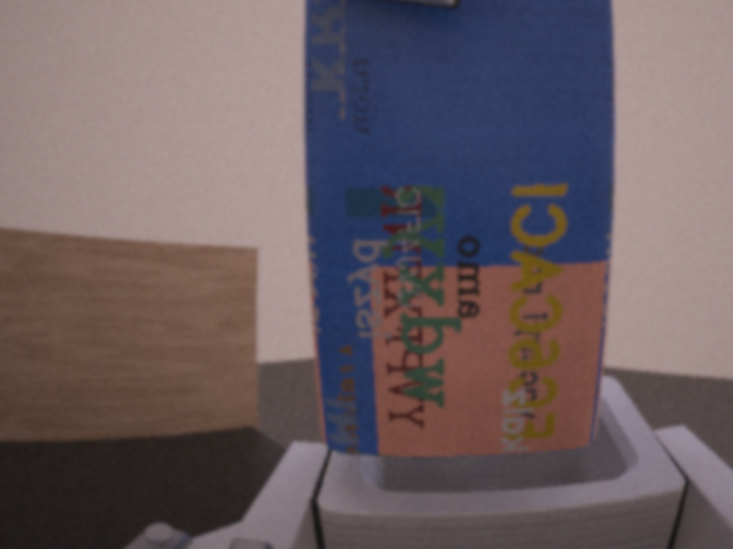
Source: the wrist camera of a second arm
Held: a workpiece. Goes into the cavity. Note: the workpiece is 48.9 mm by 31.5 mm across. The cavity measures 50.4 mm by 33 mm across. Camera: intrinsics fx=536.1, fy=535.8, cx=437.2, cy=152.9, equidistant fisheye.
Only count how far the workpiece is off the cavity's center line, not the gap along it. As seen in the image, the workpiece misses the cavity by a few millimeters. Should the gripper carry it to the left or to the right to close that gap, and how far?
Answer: To the right, 7.9 mm

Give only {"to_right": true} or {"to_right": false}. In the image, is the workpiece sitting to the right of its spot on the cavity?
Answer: {"to_right": false}

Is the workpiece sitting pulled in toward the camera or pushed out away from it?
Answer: Pulled in toward the camera, 4.8 mm.
